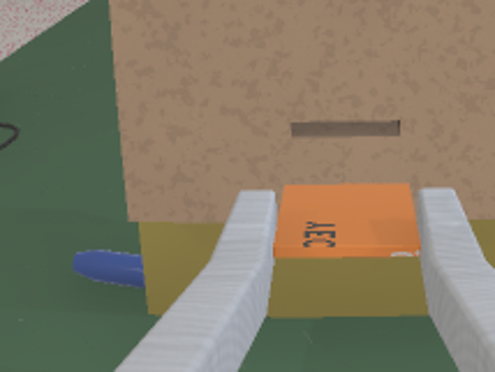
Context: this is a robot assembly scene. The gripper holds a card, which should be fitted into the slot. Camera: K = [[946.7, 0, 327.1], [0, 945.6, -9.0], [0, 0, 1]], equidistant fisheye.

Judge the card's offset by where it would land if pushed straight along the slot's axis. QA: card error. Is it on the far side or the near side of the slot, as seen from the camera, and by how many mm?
Near side, 4 mm
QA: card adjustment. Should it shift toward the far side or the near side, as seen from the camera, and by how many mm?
Far side, 4 mm
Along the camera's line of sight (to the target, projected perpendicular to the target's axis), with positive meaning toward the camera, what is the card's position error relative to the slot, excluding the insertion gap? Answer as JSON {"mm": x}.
{"mm": 4}
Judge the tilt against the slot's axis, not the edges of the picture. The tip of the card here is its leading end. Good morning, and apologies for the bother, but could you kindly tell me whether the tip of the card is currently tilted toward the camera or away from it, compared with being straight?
Away
